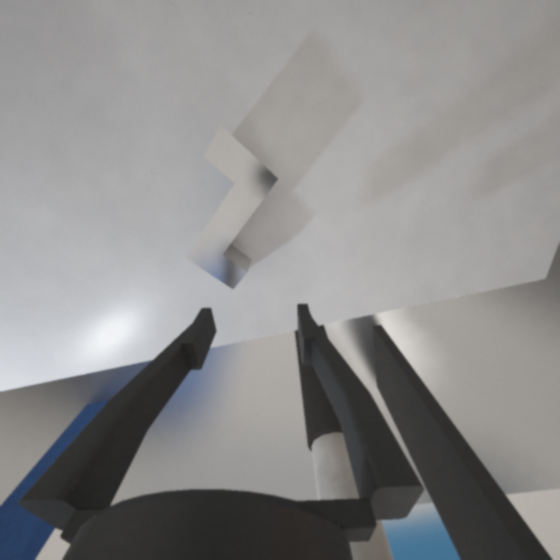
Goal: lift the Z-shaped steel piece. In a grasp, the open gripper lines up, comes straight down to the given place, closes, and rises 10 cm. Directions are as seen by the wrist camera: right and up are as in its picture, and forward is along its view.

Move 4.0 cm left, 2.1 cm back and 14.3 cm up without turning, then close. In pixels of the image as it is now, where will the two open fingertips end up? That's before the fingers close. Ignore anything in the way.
[145, 118] and [241, 113]

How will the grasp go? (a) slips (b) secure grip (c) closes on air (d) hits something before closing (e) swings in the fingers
a

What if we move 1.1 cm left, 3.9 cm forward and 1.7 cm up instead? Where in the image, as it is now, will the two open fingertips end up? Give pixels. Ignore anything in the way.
[216, 295] and [283, 292]

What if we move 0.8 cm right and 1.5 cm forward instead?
[229, 316] and [304, 313]
